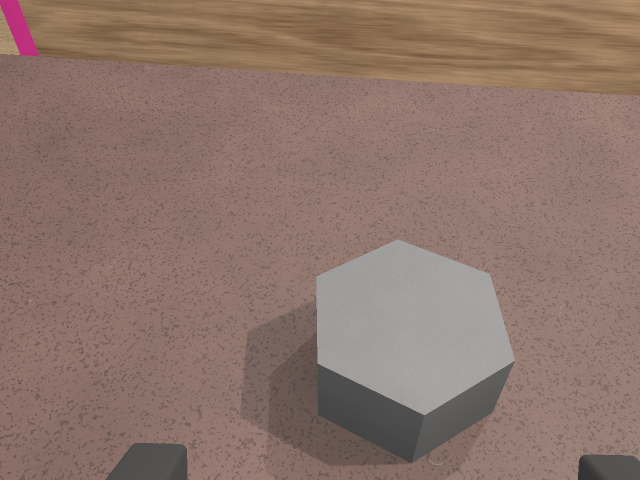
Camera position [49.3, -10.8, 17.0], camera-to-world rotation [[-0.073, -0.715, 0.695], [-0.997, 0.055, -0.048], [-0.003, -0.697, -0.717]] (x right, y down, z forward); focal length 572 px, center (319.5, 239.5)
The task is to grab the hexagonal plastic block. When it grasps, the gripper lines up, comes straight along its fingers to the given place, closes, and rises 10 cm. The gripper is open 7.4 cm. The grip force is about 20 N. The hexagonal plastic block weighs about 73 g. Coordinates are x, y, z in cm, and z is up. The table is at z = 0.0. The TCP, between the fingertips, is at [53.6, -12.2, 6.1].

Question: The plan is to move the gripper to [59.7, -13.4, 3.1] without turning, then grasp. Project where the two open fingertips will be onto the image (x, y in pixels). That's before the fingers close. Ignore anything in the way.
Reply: [260, 306] and [504, 311]

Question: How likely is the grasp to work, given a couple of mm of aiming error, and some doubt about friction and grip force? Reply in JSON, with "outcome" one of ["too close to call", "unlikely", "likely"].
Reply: {"outcome": "too close to call"}
